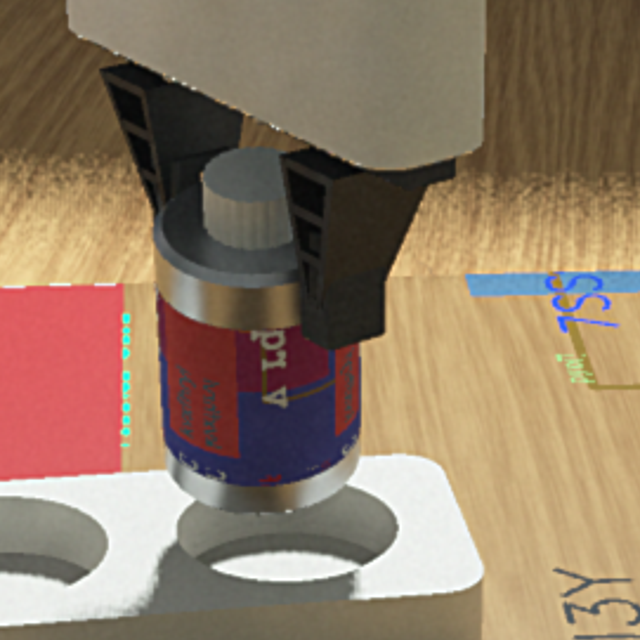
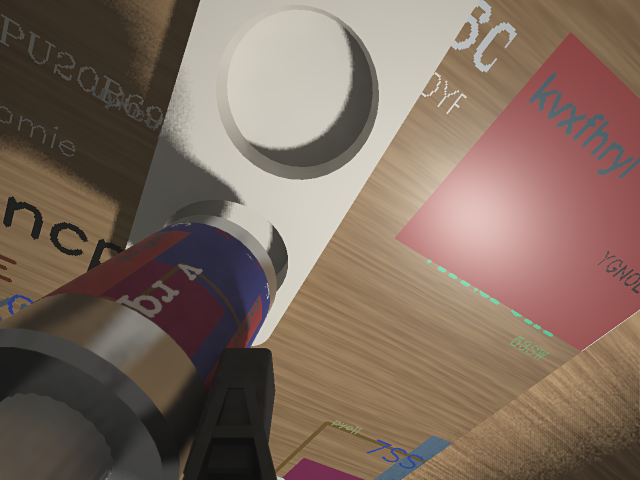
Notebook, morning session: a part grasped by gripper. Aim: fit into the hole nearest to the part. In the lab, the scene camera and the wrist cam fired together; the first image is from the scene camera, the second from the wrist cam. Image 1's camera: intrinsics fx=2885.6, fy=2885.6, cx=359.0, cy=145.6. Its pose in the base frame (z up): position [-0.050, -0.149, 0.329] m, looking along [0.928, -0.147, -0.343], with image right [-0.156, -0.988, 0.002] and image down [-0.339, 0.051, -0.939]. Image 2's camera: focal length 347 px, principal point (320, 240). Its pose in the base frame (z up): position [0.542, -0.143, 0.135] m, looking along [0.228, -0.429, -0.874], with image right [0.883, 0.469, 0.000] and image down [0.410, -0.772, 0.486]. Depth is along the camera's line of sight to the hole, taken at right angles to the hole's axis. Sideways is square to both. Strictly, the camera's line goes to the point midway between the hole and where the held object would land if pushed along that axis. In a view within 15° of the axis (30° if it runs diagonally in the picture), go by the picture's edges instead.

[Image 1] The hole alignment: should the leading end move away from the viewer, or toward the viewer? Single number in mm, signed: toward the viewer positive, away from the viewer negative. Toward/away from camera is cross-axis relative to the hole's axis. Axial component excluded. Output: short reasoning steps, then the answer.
Image 1: leading end at (262, 458), hole at (287, 526)
Image 2: leading end at (215, 274), hole at (224, 259)
Let g be the gap along the axis, d the offset away from image 1's camera, and s the offset to the right in image 1
s ≈ -5.6 mm
In image 1 it looks 15.6 mm out along the axis: 0.89 g + 0.46 d = 15.6
In image 2 it looks -0.4 mm across the axis (right is positive): 0.99 d - 0.14 s = -0.4
Solving: g = 18.1 mm, d = -1.2 mm
Final answer: -1.2

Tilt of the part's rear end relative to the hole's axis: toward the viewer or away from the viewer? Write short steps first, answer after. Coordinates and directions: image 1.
If it were straight, the part would be seen about 64° from end-on
It's seen about 52° from end-on
Its rear end leans 64 - 52 = 12° toward the viewer, so its leading end points away from the viewer
Final answer: Toward

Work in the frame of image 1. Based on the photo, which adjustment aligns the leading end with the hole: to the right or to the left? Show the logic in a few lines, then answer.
Leading end at (262, 458), hole at (287, 526)
Gap along the axis ≈ 18.2 mm
Pushed straight in, it lands at (263, 529)
Its miss has a component of 24.0 px to the left
Scale that way ≈ 4.33 px/mm
Offset = 24.0 / 4.33 = 5.5 mm
Final answer: Right
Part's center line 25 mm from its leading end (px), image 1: (260, 370)
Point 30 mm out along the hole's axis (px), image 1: (286, 409)
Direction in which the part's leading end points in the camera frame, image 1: [0.00, 0.85, 0.53]
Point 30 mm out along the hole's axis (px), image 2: (201, 308)
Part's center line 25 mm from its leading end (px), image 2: (177, 315)
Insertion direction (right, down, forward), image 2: [0.00, -0.49, 0.87]
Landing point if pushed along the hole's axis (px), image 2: (227, 248)

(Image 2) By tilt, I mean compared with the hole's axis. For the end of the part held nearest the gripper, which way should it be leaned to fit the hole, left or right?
right

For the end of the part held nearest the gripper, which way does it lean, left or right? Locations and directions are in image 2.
left
